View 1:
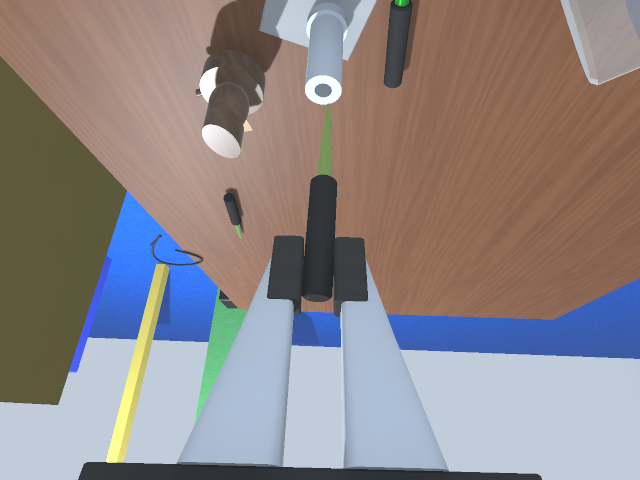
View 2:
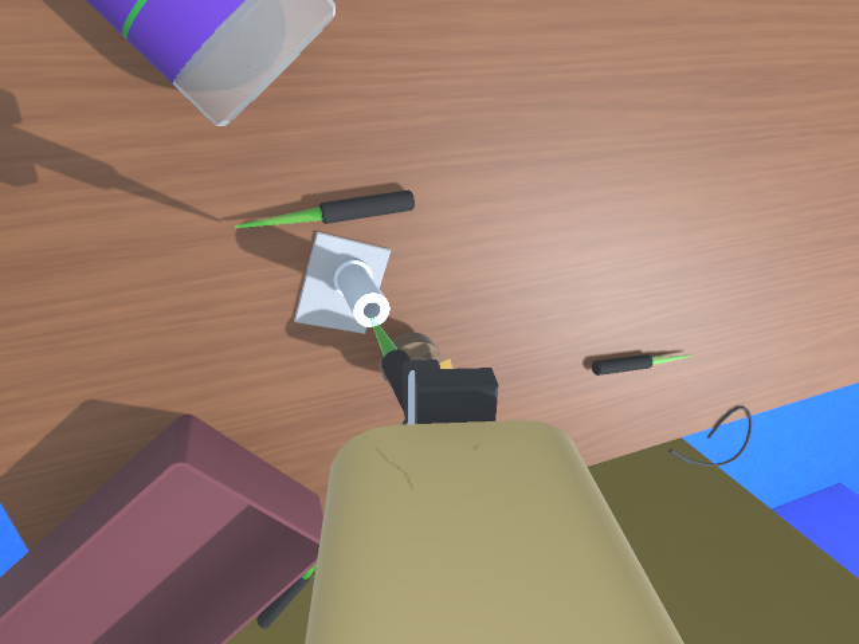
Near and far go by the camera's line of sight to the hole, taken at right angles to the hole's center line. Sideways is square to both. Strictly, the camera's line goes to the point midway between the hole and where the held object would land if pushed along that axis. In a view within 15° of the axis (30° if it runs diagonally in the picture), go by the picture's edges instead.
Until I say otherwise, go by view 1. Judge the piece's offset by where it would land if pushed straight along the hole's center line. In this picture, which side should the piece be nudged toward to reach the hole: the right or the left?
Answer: It should be nudged toward the left.

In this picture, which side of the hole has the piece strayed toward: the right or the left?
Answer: It has strayed toward the right.

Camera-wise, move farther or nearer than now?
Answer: Farther

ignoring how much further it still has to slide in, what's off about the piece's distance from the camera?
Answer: it's too close
